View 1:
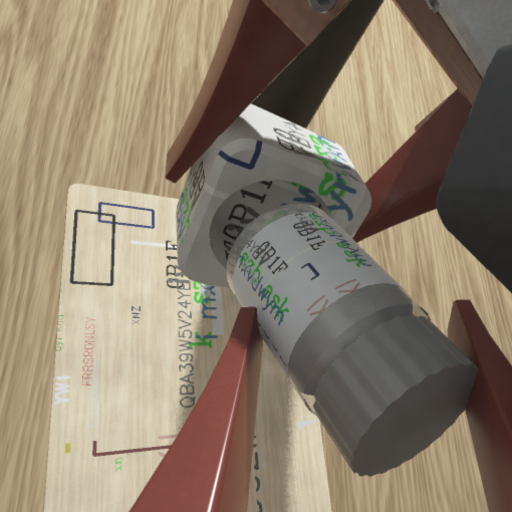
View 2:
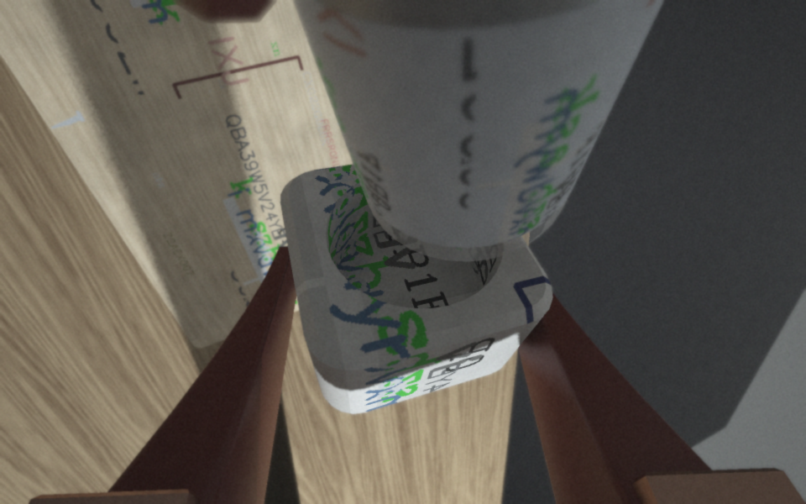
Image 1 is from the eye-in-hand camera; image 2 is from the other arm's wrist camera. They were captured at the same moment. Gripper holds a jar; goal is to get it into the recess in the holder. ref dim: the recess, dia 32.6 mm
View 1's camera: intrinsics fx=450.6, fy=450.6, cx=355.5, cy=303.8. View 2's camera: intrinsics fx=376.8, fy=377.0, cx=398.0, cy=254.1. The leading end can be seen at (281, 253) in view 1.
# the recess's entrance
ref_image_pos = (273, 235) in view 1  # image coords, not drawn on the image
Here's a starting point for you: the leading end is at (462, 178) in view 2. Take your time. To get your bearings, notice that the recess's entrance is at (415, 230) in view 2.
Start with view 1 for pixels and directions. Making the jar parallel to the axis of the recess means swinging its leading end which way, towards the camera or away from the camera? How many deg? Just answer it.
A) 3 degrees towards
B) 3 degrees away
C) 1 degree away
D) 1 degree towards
B
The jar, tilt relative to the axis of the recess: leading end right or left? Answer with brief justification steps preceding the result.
Leading end at (281, 253)
50 mm back along its center line: (414, 416)
If it were straight, that would be at (338, 445)
The difference has a component of 82.9 px right
At about 6.2 px/mm, that's 82.9 / 6.2 = 13.4 mm
Its rear end leans asin(13.4 / 50) = 16° that way, so its leading end points left
Answer: left
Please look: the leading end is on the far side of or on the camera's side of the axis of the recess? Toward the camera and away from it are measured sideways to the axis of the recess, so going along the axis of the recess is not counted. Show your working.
View 1: leading end at (281, 253), recess at (273, 235)
View 2: leading end at (462, 178), recess at (415, 230)
Let g be the gap along the axis, d the offset away from view 1's camera, and s the offset to the right in view 1
s ≈ 0.7 mm
In view 1 it looks 4.4 mm out along the axis: 0.58 g + 0.81 d = 4.4
In view 2 it looks 5.5 mm across the axis (right is positive): -0.89 d - 0.46 s = 5.5
Solving: g = 16.7 mm, d = -6.5 mm
Answer: camera's side
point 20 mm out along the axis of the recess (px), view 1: (287, 283)
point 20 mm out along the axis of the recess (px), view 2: (430, 138)
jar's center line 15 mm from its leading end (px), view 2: (466, 92)
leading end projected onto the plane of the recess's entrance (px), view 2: (443, 249)
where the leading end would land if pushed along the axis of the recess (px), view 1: (270, 214)
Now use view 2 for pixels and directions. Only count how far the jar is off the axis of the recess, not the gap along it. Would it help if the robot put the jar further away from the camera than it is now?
Yes
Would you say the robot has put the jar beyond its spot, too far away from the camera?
No
